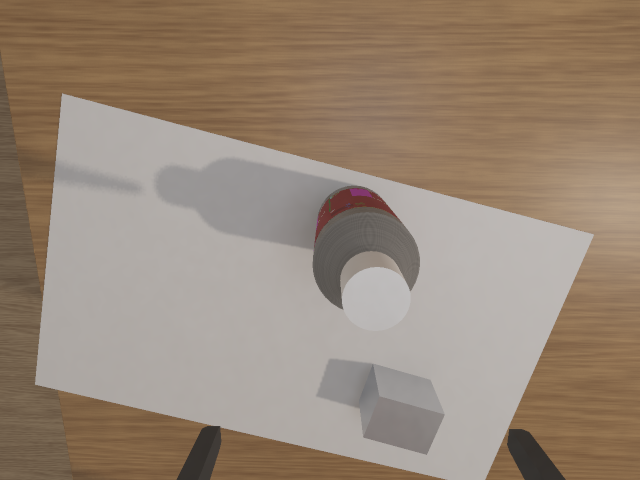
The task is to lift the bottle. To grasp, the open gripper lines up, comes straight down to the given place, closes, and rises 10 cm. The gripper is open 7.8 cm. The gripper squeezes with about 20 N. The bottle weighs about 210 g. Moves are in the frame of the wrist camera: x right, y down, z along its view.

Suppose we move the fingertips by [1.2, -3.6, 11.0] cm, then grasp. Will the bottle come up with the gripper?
Yes

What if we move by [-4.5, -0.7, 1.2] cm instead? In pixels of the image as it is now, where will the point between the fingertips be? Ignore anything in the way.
[210, 392]

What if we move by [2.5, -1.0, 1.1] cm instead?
[443, 383]

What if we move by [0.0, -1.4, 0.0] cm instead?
[363, 382]

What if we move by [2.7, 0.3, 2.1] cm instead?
[441, 412]

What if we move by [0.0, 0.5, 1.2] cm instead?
[359, 432]

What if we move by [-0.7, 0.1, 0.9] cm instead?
[335, 424]
